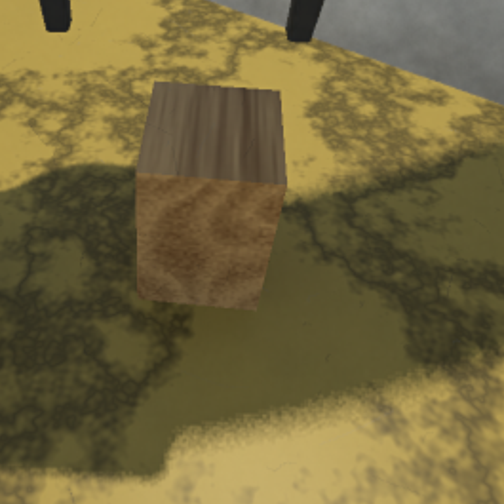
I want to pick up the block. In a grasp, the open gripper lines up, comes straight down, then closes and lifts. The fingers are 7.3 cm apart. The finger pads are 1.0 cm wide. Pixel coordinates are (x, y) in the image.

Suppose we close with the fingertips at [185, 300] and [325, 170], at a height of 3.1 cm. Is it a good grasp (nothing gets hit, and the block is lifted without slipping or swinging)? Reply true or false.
false
